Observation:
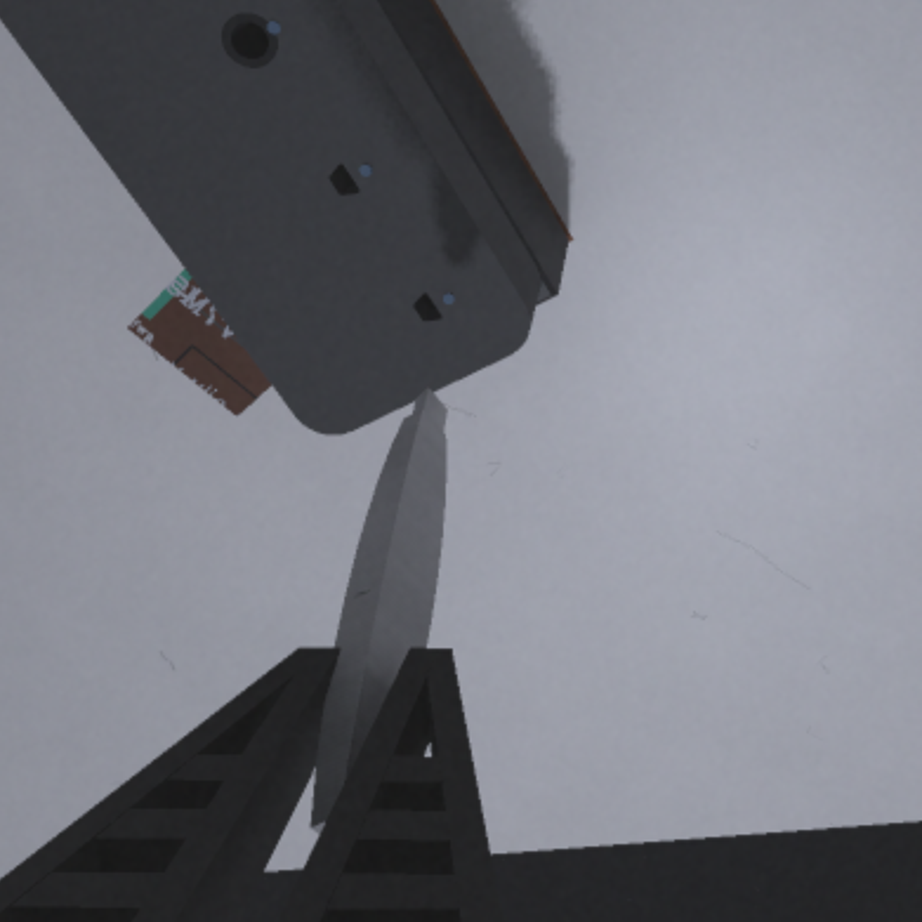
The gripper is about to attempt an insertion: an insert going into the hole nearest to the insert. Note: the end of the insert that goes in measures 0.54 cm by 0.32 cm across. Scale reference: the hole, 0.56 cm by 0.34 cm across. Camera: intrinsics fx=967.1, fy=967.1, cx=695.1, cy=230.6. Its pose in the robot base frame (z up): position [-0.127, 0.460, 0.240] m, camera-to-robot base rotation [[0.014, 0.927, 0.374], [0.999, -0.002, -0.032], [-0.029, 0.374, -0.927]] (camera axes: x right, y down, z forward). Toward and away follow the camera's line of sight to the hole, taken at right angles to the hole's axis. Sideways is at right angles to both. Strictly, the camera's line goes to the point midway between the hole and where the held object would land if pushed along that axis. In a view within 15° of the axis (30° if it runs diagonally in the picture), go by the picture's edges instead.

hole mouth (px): (426, 309)
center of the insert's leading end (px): (430, 402)
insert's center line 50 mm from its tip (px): (371, 699)
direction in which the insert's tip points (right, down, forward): [-0.11, -0.50, 0.86]
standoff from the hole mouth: 24.6 mm
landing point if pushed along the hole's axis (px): (457, 333)
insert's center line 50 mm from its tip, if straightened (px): (334, 640)
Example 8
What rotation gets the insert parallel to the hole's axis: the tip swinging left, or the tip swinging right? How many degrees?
right, 7.3 deg
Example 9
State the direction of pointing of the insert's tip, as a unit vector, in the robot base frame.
[-0.14, -0.13, -0.98]
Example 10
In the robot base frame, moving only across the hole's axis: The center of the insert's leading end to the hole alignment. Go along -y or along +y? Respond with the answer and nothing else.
-y
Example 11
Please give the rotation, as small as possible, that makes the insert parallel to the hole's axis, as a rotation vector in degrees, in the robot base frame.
[3, -10, 1]
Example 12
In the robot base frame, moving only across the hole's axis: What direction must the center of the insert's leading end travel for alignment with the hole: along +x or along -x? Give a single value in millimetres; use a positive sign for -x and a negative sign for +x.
4.9
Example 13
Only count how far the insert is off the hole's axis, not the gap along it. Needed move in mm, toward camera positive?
2.0 mm
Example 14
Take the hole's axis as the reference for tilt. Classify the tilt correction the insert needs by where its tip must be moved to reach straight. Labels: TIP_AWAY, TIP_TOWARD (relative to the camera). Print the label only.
TIP_AWAY
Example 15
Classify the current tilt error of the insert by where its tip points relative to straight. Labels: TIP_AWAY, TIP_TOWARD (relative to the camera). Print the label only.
TIP_TOWARD
